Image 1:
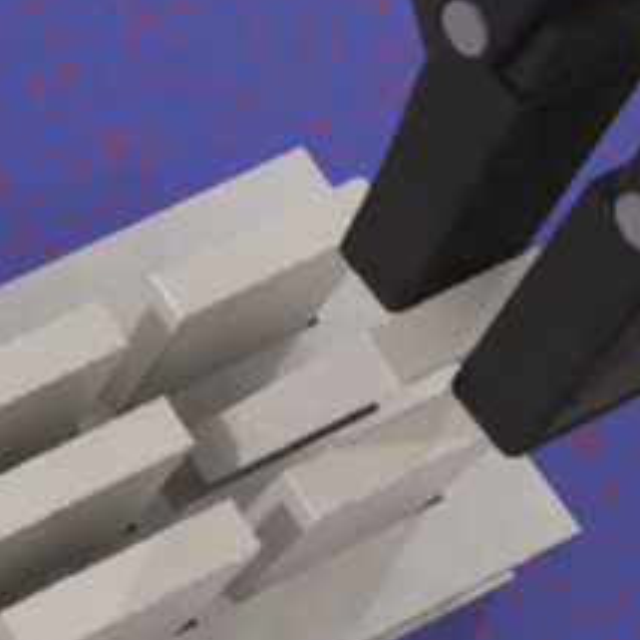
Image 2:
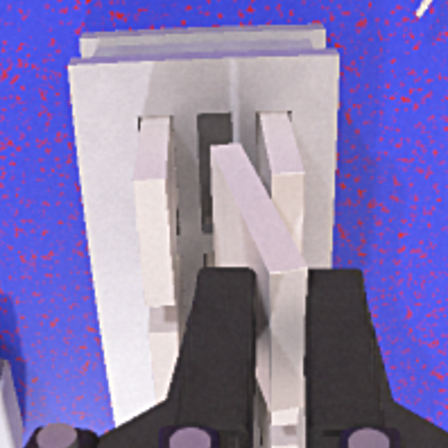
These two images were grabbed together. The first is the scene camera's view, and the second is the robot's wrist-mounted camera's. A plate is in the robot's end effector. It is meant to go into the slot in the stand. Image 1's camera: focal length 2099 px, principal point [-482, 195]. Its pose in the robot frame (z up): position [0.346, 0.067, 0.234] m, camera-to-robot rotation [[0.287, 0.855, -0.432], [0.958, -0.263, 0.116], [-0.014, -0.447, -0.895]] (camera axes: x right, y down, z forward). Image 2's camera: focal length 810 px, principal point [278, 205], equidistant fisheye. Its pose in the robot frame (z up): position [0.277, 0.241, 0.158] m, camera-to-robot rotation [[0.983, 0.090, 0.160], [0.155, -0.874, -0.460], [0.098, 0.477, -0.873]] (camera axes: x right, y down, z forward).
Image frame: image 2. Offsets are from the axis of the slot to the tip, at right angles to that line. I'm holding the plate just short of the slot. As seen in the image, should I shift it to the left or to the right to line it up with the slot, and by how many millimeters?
To the left, 1.5 mm

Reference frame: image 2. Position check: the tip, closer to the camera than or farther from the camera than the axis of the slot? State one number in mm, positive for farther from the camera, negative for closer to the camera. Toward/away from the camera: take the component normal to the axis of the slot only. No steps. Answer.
+0.9

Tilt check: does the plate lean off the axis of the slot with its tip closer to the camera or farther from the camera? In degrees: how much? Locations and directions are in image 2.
0°

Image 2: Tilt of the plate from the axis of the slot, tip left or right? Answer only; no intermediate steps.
Left

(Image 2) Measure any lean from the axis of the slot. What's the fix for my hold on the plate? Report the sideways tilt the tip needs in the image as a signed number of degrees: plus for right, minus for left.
9°

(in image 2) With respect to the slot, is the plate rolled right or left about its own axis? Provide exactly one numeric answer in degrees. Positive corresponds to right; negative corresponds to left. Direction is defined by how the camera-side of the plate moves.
0
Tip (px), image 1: [295, 410]
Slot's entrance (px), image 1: [260, 433]
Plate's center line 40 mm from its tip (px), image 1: [479, 313]
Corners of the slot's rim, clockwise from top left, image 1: [139, 456], [344, 356], [380, 409], [174, 511]
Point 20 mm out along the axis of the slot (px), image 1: [318, 366]
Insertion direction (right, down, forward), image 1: [0.01, 0.45, 0.89]
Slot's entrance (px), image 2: [216, 175]
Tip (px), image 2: [226, 206]
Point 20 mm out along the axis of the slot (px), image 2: [219, 223]
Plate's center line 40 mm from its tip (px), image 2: [280, 326]
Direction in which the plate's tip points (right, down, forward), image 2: [-0.26, -0.46, 0.85]
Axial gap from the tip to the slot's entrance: 11.8 mm
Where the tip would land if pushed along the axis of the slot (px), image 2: [224, 178]
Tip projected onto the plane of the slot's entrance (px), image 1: [262, 448]
